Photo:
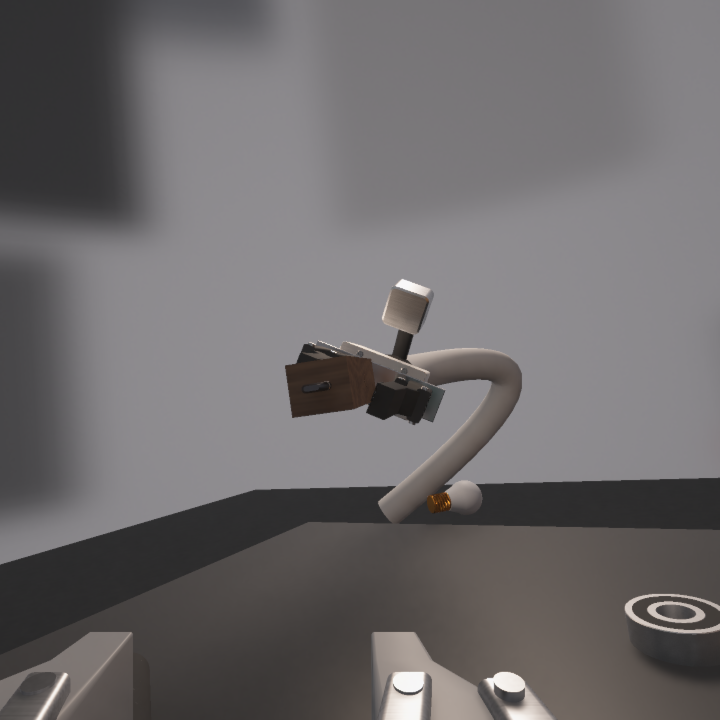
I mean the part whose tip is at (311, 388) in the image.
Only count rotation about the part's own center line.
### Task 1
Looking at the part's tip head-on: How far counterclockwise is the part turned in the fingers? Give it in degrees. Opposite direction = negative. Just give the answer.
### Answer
29.7
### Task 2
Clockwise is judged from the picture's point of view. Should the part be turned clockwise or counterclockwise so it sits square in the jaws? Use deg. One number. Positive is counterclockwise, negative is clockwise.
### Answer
-29.7
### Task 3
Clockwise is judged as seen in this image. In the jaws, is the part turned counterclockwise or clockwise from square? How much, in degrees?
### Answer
29.7° counterclockwise
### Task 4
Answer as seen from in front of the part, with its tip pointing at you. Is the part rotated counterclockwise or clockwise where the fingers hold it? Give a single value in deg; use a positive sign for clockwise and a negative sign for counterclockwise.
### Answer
-29.7
